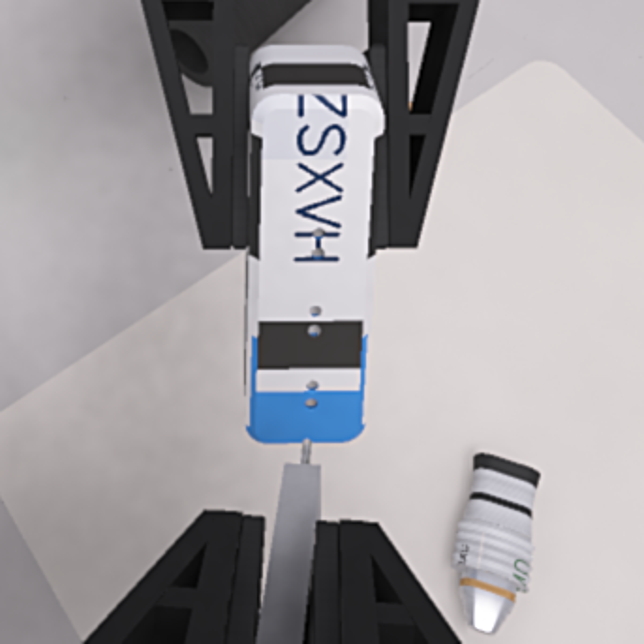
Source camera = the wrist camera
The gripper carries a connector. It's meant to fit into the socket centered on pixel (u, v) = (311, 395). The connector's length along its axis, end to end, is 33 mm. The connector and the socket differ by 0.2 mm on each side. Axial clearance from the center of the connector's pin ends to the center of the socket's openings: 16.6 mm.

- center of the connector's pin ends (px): [307, 454]

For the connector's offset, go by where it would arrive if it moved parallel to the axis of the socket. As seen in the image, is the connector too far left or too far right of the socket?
Too far left

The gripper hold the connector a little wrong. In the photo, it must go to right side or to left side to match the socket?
Right side

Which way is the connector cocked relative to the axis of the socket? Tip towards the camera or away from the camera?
away

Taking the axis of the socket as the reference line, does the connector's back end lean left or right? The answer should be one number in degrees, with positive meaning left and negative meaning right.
+8
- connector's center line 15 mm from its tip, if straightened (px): [319, 575]
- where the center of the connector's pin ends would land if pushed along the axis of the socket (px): [297, 352]

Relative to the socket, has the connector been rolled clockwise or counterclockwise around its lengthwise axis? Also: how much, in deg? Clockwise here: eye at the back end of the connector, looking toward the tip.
2° counterclockwise

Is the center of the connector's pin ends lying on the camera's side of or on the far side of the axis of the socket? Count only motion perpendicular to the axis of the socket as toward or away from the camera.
camera's side

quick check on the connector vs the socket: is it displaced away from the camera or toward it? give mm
toward the camera, 6.2 mm
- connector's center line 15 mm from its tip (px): [294, 555]
